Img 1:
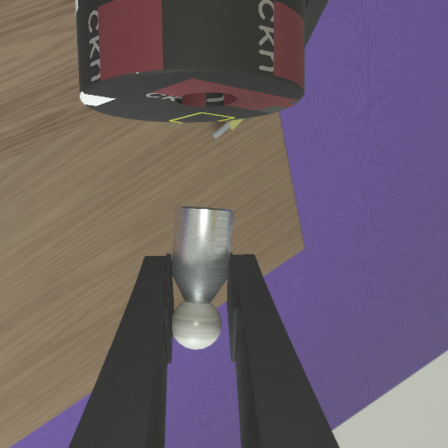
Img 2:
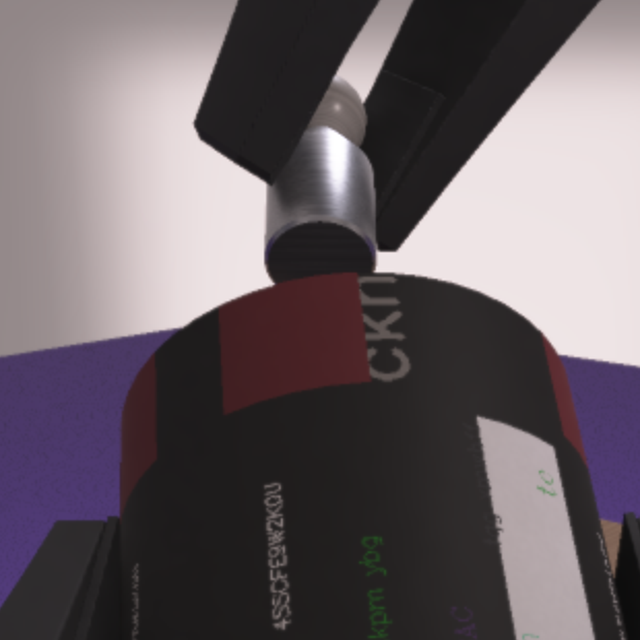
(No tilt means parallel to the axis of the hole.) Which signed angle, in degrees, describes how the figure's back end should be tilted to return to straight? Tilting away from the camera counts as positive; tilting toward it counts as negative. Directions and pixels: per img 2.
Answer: -3.2°
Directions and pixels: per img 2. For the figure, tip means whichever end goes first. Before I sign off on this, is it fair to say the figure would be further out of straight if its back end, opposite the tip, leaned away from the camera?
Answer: Yes
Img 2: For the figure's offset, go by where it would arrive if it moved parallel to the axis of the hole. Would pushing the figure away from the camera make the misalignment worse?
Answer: Yes
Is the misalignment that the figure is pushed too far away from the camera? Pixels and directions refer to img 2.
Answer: Yes
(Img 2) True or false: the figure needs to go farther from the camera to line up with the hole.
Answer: False
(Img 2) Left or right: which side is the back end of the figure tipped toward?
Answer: Right
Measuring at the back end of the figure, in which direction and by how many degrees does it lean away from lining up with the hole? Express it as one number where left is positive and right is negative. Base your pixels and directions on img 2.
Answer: -4.1°
